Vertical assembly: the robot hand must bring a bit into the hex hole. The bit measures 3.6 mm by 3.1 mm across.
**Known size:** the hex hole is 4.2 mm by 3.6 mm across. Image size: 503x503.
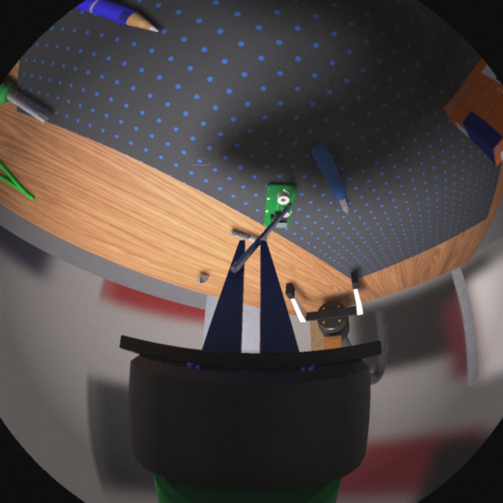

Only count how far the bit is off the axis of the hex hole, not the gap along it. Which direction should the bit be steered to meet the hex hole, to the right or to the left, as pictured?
It should be steered to the left.
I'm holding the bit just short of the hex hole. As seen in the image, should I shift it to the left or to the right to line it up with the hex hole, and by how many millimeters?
To the left, 5 mm
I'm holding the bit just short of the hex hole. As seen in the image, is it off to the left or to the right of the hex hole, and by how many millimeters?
To the right, 5 mm
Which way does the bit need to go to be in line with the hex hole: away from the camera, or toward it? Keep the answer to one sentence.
It needs to go away from the camera.
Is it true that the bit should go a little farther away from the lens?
Yes
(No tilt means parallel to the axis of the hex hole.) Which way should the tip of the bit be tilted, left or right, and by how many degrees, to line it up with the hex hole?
Left, 20.4 degrees
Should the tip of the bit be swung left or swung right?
It should be swung left.
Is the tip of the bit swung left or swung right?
It's swung right.
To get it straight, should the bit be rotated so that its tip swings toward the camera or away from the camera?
Toward the camera
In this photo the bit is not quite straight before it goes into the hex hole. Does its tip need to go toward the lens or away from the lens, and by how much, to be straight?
Toward the lens, 27.9°
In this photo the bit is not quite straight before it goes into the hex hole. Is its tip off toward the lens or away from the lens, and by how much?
Away from the lens, 27.9°
